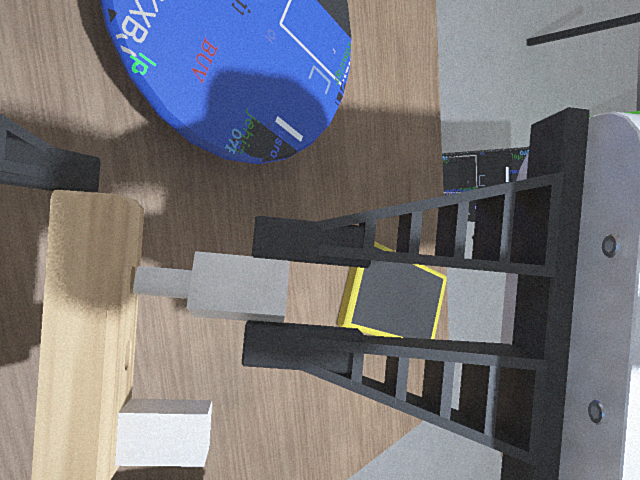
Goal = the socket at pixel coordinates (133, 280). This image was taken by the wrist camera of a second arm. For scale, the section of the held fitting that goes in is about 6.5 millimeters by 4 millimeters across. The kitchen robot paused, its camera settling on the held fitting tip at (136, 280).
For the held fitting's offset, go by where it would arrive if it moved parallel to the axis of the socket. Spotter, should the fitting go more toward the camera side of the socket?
No

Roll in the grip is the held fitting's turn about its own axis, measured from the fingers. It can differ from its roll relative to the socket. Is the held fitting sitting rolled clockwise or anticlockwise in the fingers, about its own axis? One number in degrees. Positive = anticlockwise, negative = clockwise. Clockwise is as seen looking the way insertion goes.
-18

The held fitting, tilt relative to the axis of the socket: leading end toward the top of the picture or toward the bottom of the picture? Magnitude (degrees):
Up, 2 degrees

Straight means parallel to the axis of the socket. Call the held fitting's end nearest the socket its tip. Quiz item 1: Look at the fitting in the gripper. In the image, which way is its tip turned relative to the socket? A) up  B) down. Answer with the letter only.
A

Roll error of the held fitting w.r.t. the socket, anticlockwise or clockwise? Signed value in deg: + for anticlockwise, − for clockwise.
-18

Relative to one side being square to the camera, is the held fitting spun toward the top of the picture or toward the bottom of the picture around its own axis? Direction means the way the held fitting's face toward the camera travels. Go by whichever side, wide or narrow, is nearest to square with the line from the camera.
Up

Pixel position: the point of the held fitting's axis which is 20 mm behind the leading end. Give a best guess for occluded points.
(225, 287)

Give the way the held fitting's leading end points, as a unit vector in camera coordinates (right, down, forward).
[-0.99, -0.09, -0.09]

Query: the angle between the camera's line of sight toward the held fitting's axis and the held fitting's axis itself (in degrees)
75 degrees

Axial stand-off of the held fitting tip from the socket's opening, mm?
4.4 mm

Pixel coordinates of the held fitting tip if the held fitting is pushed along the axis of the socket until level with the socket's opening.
(116, 279)

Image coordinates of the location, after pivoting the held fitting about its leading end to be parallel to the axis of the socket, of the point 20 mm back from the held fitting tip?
(226, 284)
